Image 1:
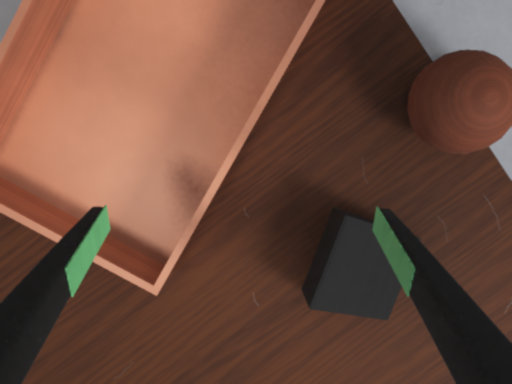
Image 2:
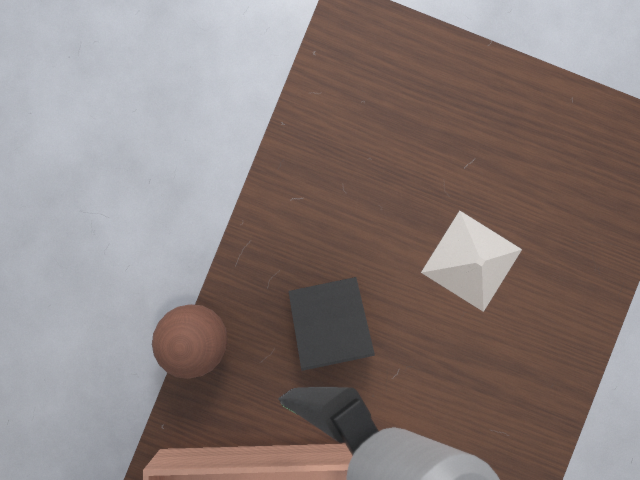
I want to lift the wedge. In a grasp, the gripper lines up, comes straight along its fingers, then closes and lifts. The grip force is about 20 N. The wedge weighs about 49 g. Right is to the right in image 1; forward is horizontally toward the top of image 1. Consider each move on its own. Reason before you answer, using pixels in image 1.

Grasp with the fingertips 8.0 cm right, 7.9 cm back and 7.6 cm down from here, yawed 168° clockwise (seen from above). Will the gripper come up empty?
Open fingertips: (288, 338) and (458, 305)
Their height above the table: 0.7 cm
Way in: clear.
The fingers overlap it by 0.8 cm from their tips.
They meet a corner or a slope.
That's too steep for friction to hold.
Answer: Yes.

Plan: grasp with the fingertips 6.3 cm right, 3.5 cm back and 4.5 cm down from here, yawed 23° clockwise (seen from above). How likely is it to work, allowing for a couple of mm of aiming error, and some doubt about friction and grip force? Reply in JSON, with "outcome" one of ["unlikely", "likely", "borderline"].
Open fingertips: (270, 228) and (453, 306)
Their height above the table: 3.9 cm
Way in: clear.
Between the pads: nothing. They close 0.7 cm short of it.
Answer: {"outcome": "unlikely"}
